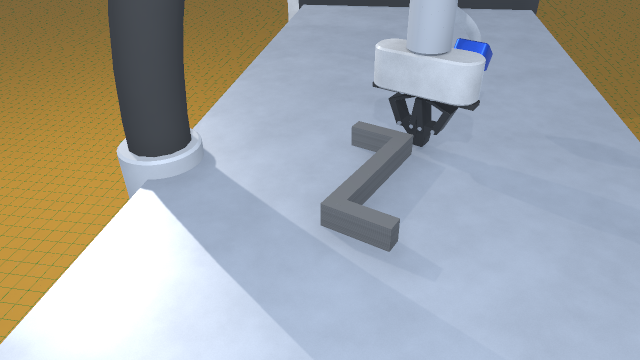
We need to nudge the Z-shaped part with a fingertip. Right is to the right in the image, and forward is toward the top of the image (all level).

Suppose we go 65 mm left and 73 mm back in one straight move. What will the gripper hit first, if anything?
The Z-shaped part
